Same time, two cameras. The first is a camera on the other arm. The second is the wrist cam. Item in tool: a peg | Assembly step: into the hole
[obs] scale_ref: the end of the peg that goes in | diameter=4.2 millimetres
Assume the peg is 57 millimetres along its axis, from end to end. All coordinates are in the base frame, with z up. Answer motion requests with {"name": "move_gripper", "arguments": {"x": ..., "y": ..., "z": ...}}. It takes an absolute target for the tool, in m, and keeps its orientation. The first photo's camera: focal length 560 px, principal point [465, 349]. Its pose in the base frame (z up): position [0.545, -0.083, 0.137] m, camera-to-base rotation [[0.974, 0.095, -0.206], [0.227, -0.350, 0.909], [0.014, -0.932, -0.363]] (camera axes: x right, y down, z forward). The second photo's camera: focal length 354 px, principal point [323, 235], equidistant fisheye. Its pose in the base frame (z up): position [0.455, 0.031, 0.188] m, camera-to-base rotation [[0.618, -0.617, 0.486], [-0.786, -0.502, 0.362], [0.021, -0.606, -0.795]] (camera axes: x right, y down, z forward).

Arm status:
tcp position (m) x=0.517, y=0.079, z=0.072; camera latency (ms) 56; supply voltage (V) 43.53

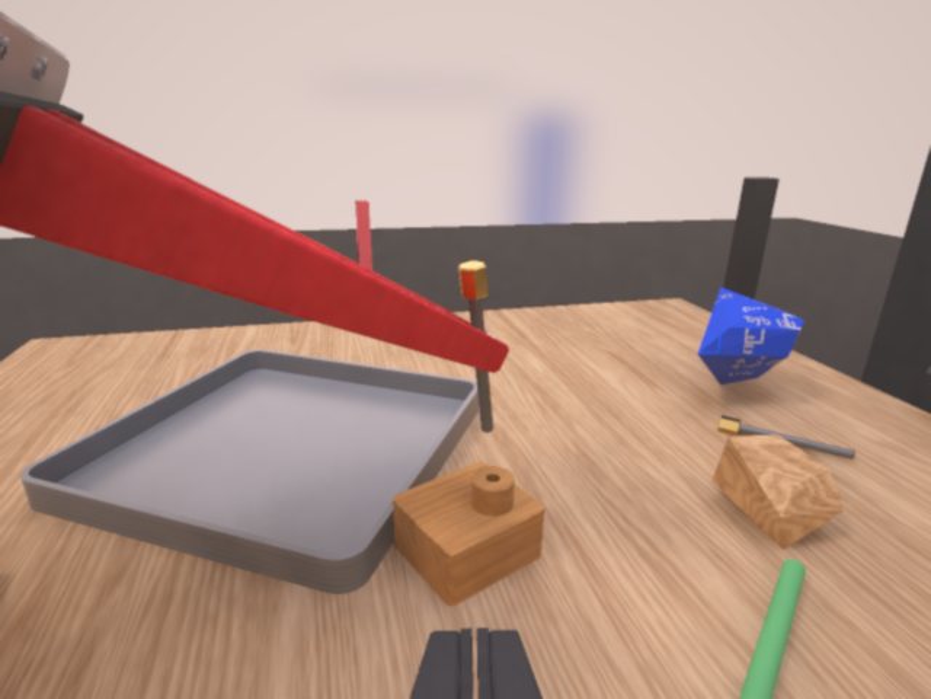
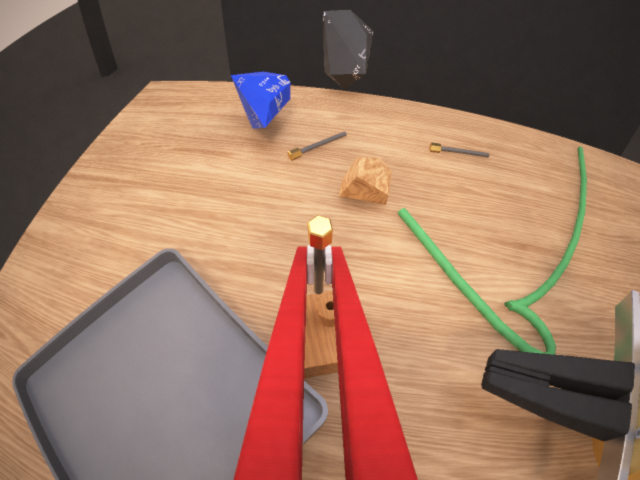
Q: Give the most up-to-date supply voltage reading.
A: 43.53 V
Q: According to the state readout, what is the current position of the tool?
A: x=0.517, y=0.079, z=0.072
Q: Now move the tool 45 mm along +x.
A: {"name": "move_gripper", "arguments": {"x": 0.562, "y": 0.079, "z": 0.072}}
